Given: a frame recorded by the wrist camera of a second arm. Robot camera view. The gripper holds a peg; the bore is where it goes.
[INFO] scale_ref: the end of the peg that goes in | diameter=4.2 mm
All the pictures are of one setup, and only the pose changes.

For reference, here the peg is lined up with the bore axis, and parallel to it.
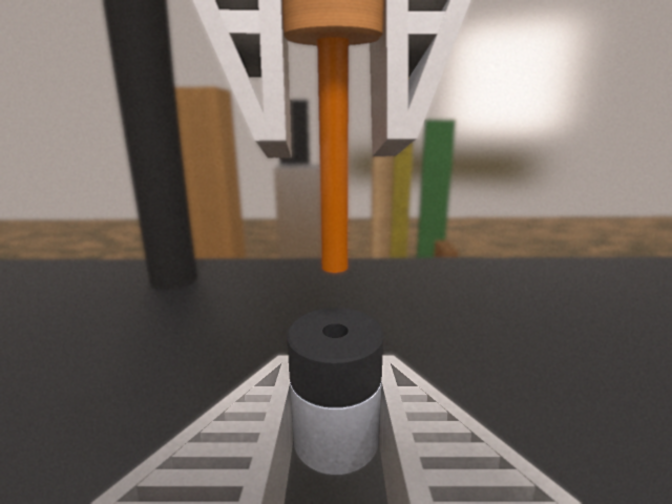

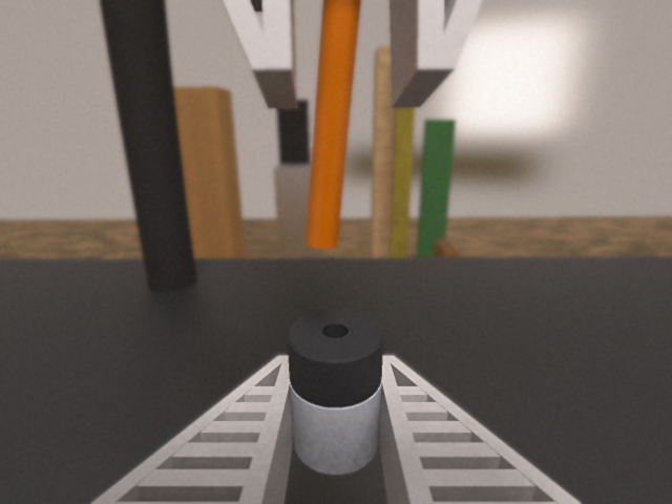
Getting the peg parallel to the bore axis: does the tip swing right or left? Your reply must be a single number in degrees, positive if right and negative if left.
6

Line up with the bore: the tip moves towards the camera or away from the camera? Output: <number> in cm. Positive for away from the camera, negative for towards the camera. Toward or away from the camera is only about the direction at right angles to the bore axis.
0.93

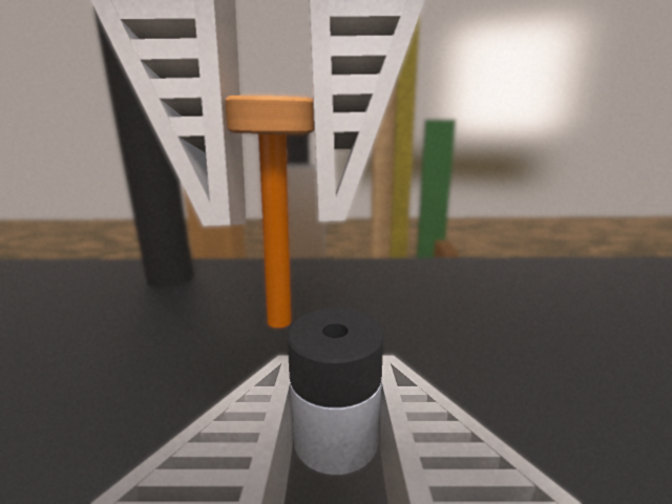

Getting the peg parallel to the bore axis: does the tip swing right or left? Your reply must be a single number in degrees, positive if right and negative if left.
1

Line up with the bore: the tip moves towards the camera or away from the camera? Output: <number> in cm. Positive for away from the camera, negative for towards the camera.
-0.36

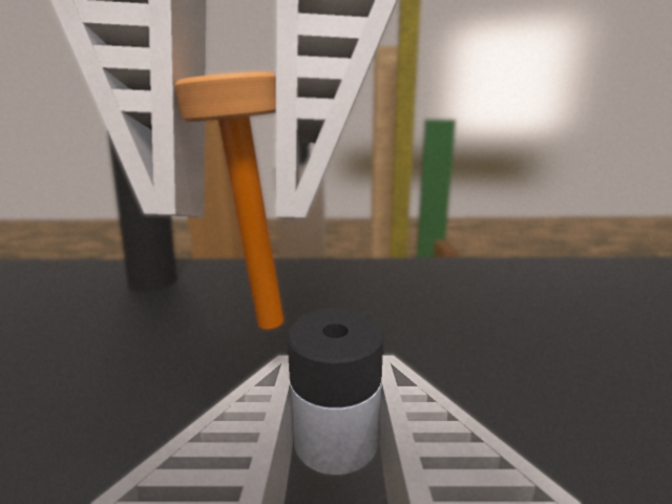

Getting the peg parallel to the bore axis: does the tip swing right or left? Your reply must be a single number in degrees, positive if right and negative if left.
-5

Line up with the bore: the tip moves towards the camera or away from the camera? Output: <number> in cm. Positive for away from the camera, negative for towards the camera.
0.02

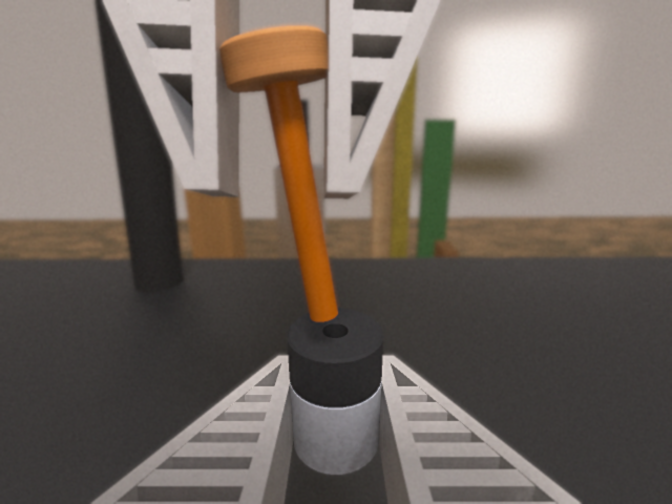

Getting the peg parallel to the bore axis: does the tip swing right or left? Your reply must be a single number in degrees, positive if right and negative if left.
-9

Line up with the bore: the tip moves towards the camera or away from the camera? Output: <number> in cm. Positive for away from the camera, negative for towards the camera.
0.60

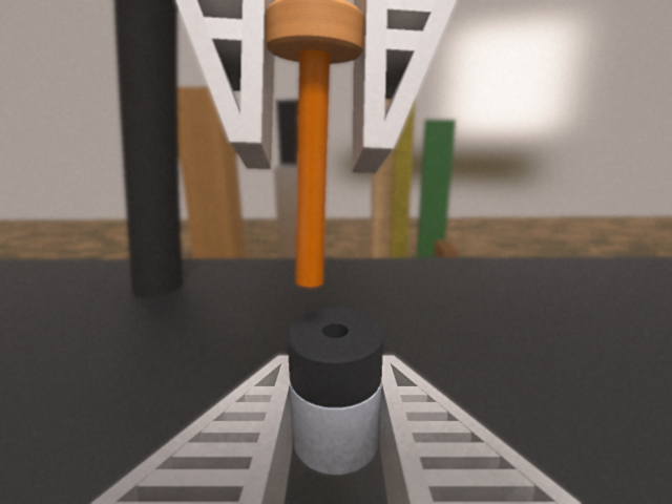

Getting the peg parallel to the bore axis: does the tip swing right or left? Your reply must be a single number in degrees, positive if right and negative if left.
3

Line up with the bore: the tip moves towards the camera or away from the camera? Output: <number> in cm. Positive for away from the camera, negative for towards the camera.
0.27

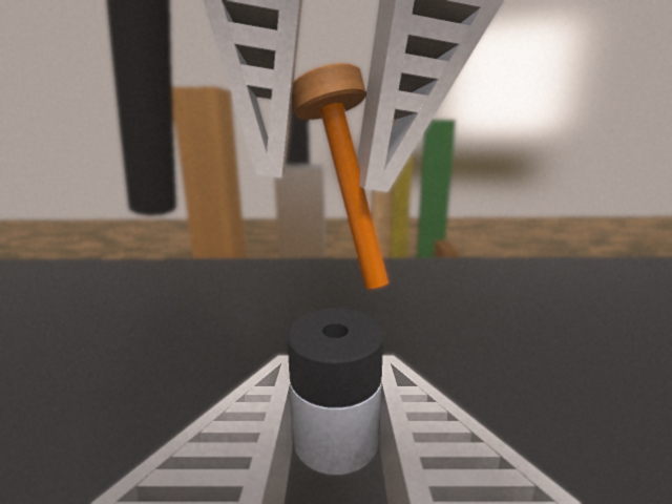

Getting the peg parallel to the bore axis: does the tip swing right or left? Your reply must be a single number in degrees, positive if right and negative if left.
-15

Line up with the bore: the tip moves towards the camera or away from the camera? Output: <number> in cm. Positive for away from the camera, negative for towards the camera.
-0.61

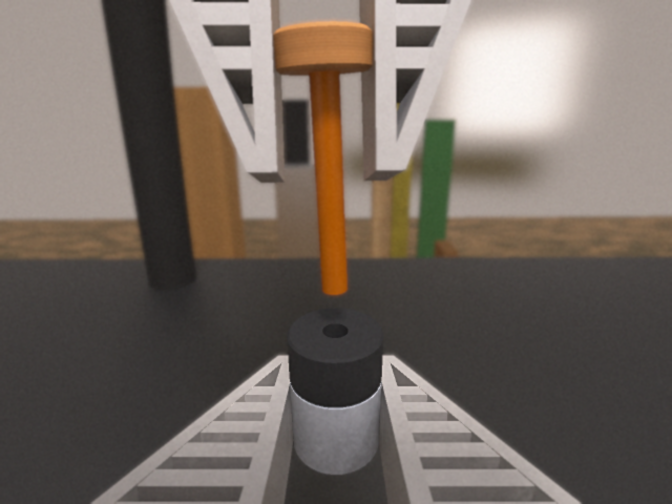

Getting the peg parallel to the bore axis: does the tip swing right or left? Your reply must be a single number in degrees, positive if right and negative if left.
-2

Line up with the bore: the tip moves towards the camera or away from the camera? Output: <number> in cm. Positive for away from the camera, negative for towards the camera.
0.01
